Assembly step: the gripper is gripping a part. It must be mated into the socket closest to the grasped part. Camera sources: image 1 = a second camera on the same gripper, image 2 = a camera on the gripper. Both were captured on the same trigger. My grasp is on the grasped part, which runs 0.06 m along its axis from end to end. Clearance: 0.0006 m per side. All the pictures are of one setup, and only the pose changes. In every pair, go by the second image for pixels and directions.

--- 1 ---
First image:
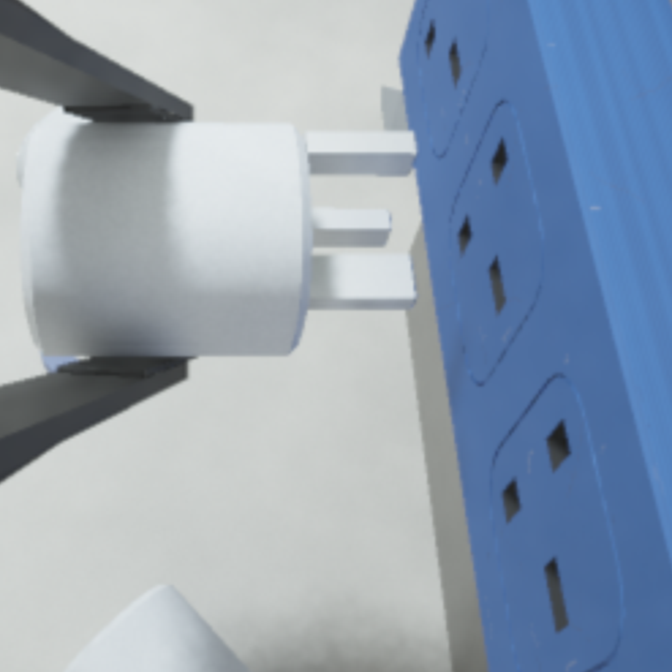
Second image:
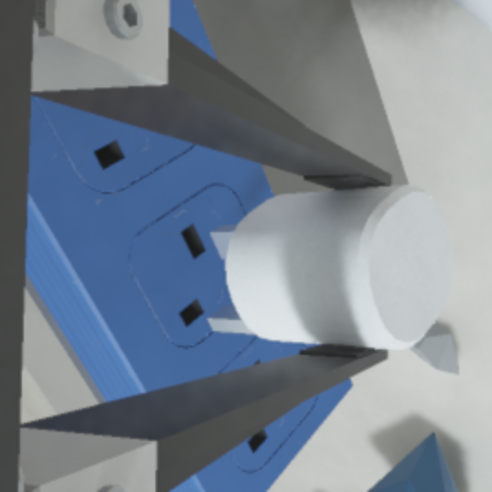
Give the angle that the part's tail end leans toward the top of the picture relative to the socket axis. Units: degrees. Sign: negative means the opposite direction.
+1
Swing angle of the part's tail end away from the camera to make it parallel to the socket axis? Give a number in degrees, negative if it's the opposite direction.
-1
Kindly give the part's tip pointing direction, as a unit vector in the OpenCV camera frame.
[-0.84, 0.01, 0.54]

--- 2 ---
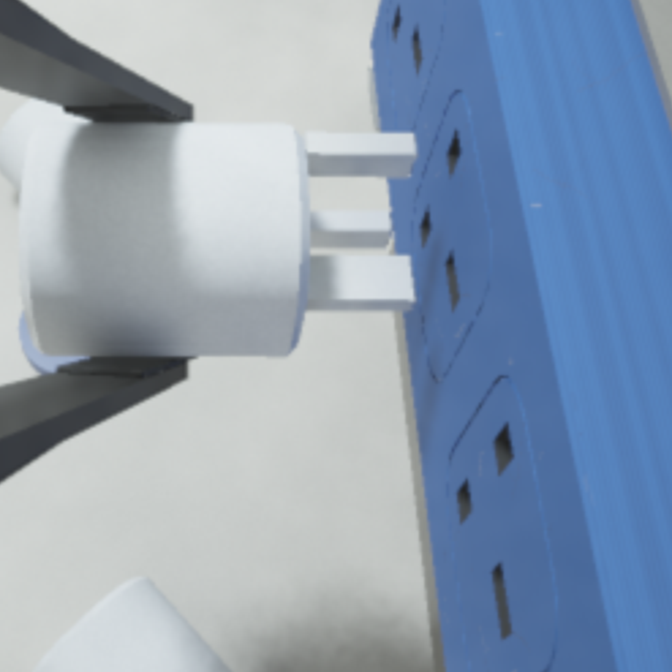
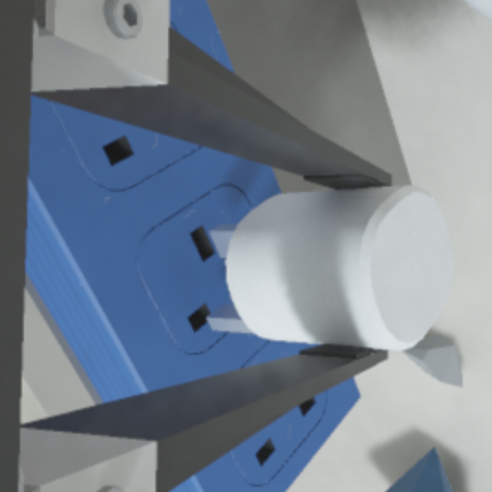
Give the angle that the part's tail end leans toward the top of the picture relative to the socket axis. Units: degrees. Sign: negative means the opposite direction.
0
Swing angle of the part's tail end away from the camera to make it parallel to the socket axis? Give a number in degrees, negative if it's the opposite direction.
0
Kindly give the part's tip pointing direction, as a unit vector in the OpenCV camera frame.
[-0.84, 0.00, 0.54]
